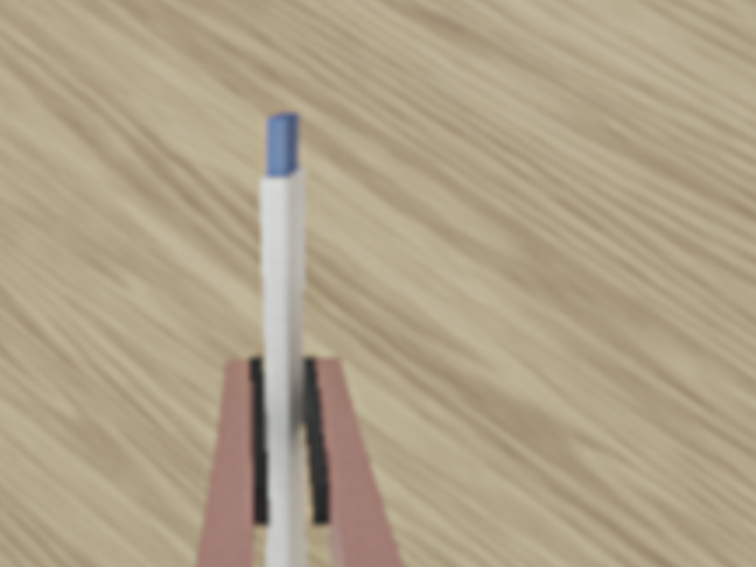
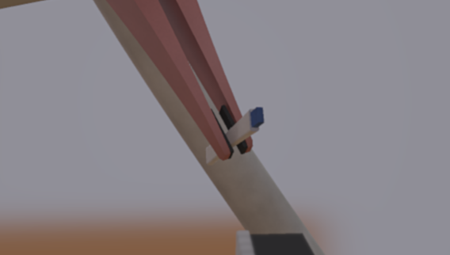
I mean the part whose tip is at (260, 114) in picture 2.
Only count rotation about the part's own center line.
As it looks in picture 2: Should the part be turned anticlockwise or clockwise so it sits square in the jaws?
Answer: Anticlockwise
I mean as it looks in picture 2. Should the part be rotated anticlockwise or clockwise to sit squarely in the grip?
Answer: Anticlockwise
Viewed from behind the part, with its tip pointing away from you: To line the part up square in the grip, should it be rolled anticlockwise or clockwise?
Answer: Clockwise
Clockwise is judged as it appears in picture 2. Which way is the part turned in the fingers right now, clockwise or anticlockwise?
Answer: Clockwise
